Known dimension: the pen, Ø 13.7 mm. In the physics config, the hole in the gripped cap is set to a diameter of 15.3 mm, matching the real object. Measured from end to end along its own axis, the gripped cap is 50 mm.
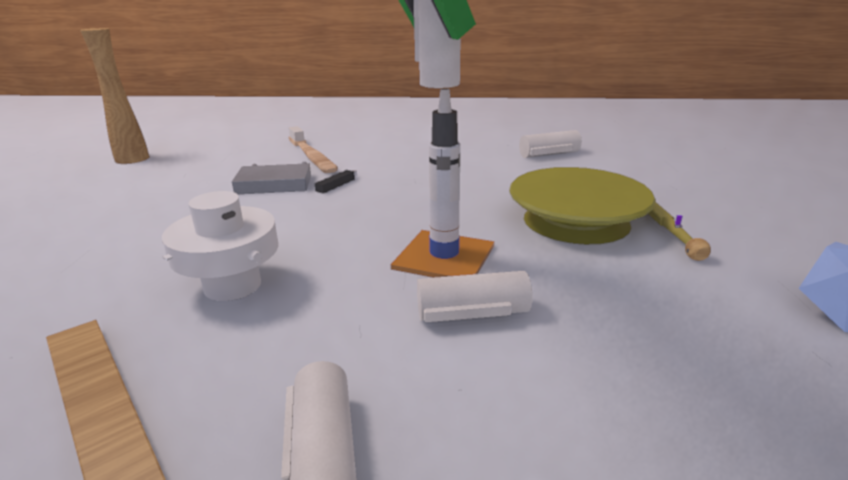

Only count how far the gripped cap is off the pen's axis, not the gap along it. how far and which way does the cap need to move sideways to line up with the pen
2.4 mm right
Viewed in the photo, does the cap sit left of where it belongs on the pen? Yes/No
Yes
